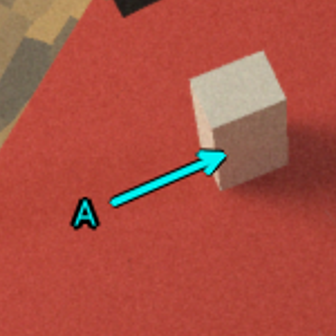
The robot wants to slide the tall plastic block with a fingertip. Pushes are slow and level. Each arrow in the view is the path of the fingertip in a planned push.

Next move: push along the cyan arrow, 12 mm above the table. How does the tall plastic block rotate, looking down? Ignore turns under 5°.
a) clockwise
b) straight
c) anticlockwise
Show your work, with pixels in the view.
The push goes from [114, 202] to [221, 155].
In the view, it goes mostly right.
The center of mass is at [241, 123]. Projected to the push's height, it's at [243, 145].
The push's line passes through the center of mass.
Pushing right, through the center of mass, slides it with almost no turn.
Answer: b
